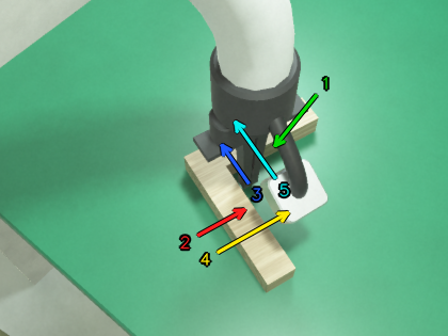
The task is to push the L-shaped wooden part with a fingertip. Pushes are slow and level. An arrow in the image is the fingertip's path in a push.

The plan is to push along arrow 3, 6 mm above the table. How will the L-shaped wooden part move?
It slides along with almost no turn.
